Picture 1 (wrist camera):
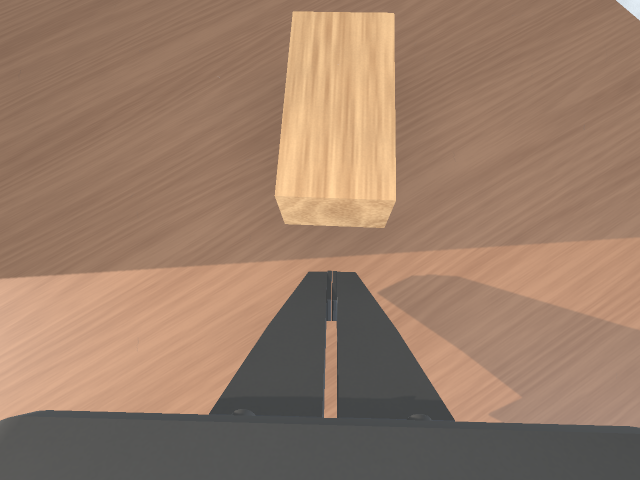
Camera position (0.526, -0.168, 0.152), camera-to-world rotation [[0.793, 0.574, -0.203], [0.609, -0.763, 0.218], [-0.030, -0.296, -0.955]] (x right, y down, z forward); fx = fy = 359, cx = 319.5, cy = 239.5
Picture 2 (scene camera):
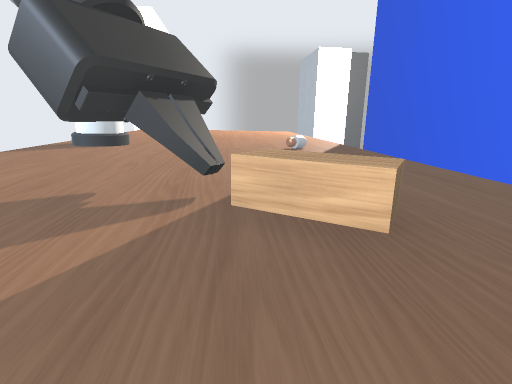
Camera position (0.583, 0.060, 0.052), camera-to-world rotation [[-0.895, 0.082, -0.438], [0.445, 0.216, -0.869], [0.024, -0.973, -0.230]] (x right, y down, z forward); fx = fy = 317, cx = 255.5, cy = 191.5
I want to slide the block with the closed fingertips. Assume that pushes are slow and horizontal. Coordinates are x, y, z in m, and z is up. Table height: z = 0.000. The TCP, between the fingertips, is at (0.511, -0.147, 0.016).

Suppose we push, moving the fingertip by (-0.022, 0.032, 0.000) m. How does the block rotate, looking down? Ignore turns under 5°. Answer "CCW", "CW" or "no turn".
no turn

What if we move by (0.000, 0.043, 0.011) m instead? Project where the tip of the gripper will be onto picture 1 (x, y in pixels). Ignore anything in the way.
(399, 186)
